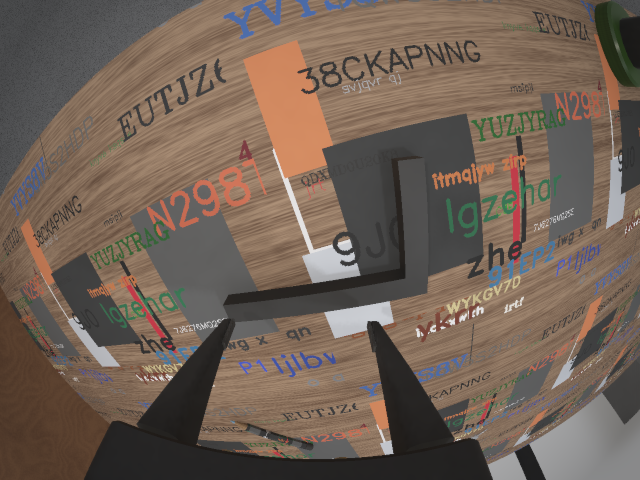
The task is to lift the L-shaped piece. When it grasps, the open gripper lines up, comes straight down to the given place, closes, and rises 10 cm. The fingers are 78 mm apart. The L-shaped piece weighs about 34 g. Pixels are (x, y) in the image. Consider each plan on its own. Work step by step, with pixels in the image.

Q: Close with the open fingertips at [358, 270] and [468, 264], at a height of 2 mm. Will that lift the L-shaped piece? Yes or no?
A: Way in: clear.
The fingers overlap it by 10 mm from their tips.
Width at the pads: 15 mm
Once gripped, the pads press on it head-on.
Weight: about 34 g
Center of mass: [353, 271], 37 mm horizontally from the middle of where it's gripped
The pads can hold that.
Answer: Yes

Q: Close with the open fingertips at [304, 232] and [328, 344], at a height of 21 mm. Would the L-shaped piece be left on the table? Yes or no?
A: Way in: clear.
Between the pads: nothing. They close 9 mm short of it.
Answer: Yes

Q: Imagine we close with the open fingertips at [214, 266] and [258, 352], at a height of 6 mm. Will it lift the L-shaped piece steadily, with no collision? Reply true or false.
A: Way in: clear.
The fingers overlap it by 7 mm from their tips.
Width at the pads: 14 mm
Once gripped, the pads press on it head-on.
Weight: about 34 g
Center of mass: [353, 271], 84 mm horizontally from the middle of where it's gripped
The pads can hold that.
Answer: true
